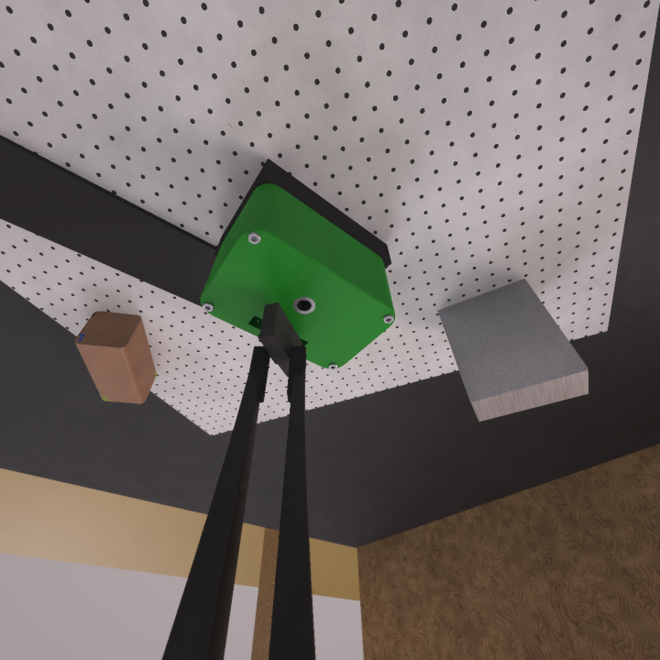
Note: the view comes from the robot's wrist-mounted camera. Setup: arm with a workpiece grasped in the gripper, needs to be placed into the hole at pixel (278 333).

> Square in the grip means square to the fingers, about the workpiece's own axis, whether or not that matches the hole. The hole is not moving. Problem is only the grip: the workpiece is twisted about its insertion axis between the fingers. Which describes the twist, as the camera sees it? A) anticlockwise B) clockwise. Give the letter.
A
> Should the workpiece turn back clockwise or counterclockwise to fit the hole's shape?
counterclockwise
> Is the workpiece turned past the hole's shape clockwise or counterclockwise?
clockwise
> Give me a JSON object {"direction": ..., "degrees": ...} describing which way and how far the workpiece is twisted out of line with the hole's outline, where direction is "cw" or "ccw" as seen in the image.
{"direction": "cw", "degrees": 36}
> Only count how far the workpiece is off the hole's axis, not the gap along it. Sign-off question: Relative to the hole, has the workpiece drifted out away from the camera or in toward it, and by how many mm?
In toward the camera, 11 mm
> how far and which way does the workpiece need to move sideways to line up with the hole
2 mm left
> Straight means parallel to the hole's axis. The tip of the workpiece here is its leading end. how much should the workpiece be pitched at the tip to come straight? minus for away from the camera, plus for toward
-8°
